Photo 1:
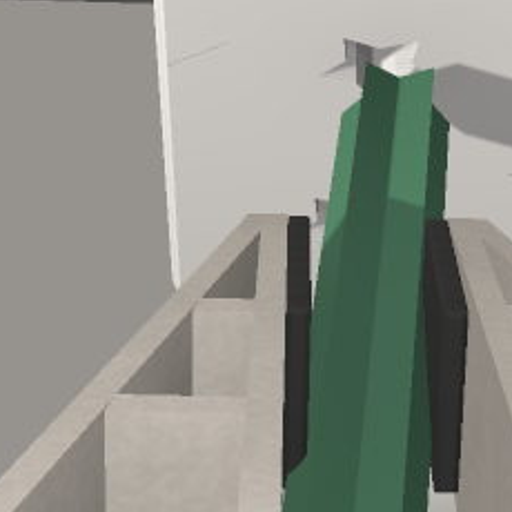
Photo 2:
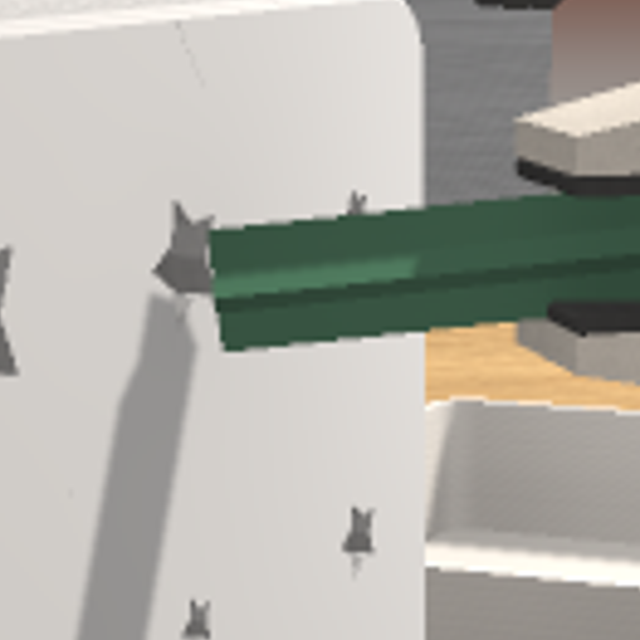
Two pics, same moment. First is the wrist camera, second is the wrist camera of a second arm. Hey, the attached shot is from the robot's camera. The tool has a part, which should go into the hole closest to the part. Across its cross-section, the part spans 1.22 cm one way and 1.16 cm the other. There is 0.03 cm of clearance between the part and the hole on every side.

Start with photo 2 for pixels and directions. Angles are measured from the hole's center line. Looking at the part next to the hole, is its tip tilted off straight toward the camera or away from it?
Its tip is tilted off toward the camera.

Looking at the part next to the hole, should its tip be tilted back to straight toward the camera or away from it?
Its tip should be tilted back away from the camera.

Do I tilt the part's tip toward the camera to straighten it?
No.

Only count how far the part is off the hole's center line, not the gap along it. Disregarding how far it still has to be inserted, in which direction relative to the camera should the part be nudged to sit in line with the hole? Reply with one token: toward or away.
away

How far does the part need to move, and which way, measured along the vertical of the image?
2.4 mm toward the top

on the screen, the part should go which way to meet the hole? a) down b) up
b

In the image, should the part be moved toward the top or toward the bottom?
Top

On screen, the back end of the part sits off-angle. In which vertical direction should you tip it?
Down

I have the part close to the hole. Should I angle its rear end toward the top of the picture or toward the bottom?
Bottom

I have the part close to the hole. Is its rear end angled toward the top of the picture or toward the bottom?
Top
